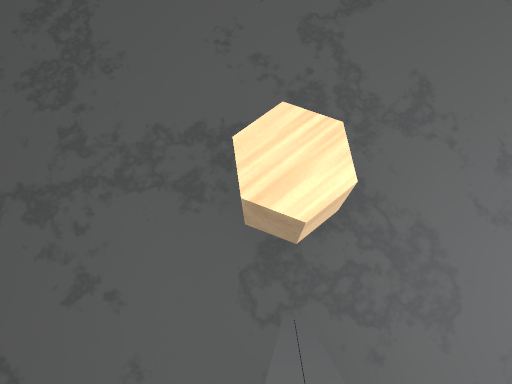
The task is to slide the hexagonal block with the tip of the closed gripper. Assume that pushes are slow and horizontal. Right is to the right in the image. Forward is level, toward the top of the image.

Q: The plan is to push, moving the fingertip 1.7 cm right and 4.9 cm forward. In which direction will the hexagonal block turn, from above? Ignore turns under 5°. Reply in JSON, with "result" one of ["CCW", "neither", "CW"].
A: {"result": "CCW"}

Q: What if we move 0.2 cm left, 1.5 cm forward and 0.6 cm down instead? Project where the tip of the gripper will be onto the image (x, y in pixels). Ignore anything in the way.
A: (285, 282)

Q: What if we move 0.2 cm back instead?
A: (293, 337)

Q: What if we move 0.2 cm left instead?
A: (286, 330)
